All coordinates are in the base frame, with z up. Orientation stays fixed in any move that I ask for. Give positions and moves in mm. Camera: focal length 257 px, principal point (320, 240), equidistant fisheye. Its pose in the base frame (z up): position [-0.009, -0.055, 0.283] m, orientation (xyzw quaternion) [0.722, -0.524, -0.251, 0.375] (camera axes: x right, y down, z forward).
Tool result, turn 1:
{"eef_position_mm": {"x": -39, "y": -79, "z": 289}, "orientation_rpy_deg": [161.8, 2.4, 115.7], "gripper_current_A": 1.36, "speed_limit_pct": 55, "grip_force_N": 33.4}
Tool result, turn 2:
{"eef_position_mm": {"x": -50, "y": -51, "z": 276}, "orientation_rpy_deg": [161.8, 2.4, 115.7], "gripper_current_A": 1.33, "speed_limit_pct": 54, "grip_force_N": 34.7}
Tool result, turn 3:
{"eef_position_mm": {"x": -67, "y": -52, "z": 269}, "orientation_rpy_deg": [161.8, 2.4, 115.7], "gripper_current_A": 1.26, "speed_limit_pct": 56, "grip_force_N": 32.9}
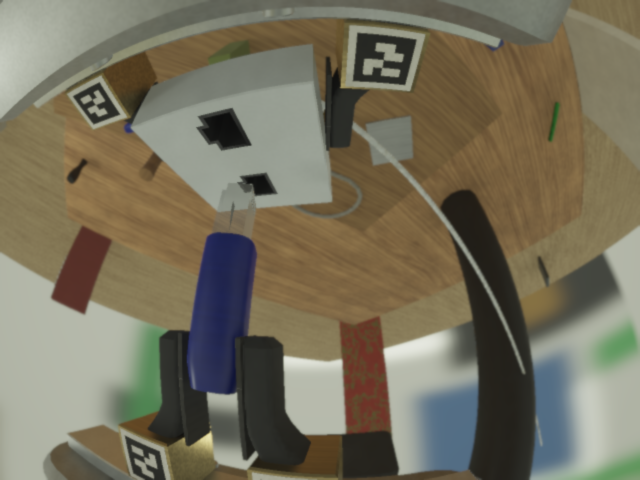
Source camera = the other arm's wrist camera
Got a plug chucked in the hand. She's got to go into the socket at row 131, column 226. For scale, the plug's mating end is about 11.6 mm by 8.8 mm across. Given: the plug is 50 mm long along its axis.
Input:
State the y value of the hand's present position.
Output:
-52
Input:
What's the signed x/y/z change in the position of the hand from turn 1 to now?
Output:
{"x": -28, "y": 27, "z": -20}
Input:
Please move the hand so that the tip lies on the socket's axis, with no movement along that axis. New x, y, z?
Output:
{"x": -53, "y": -46, "z": 274}
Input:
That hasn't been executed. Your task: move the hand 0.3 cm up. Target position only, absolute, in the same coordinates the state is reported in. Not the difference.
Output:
{"x": -67, "y": -52, "z": 272}
